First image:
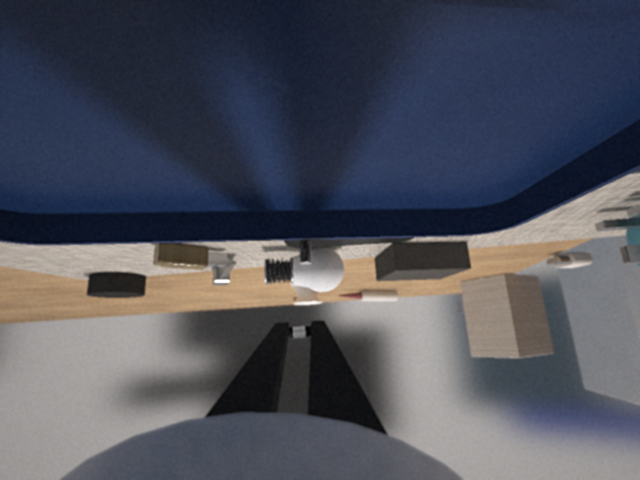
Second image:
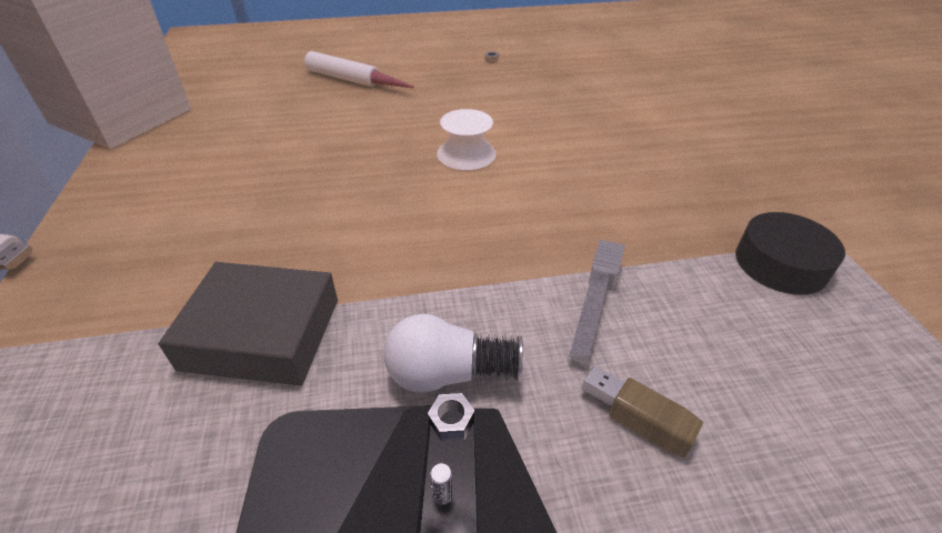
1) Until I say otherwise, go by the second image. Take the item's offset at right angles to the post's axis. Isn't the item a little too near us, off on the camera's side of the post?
Yes
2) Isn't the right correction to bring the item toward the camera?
No
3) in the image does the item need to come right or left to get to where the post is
left
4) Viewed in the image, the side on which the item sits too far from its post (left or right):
Right
